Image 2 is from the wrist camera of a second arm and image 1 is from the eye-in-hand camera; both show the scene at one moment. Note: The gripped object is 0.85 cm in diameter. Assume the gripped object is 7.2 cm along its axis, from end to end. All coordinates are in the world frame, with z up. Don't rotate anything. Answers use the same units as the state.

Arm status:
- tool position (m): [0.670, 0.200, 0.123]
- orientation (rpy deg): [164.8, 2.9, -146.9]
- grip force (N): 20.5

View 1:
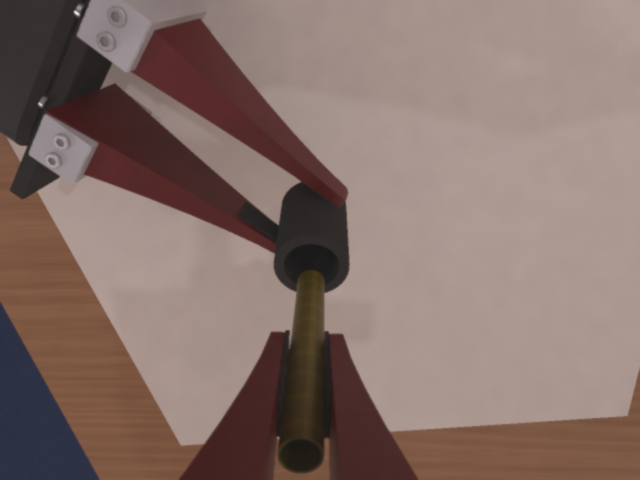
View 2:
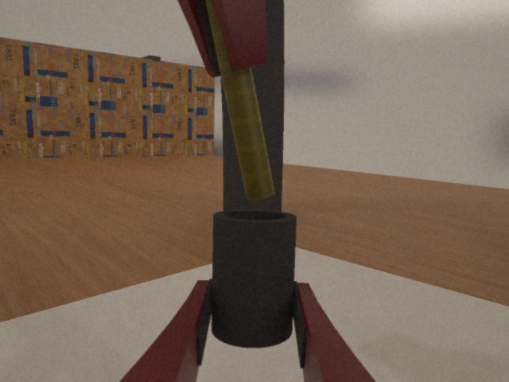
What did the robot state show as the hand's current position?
[0.670, 0.200, 0.123]
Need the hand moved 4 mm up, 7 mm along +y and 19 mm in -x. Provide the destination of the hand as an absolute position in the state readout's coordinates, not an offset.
[0.651, 0.207, 0.127]
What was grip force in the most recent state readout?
20.5 N
